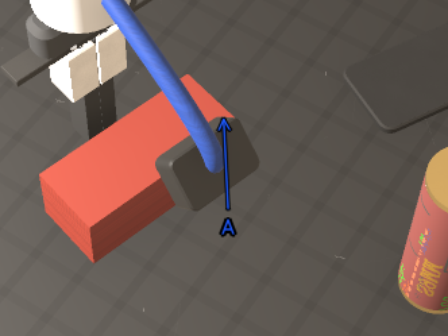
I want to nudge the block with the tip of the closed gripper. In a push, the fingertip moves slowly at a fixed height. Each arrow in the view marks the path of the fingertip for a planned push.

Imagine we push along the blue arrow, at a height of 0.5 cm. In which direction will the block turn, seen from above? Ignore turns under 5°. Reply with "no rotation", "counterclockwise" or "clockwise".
counterclockwise
